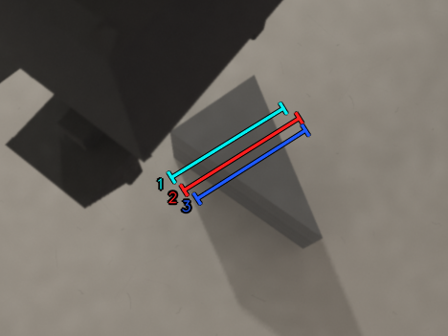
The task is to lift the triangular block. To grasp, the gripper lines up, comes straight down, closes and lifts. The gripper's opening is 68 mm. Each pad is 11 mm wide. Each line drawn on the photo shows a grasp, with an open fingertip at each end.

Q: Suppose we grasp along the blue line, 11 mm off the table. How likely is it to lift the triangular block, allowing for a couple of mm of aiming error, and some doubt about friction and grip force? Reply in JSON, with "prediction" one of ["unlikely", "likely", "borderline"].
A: {"prediction": "likely"}
